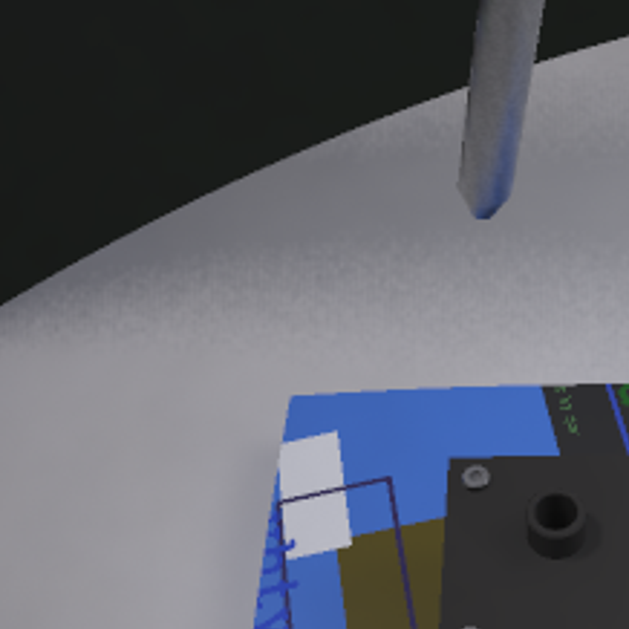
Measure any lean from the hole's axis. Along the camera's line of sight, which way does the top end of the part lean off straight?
Away from the camera
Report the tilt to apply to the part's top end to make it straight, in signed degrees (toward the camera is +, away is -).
+4°
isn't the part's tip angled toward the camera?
yes
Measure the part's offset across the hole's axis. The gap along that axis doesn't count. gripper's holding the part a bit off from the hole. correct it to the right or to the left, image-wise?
to the right
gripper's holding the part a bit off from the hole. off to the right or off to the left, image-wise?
to the left
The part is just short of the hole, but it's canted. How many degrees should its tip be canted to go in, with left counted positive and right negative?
-10°
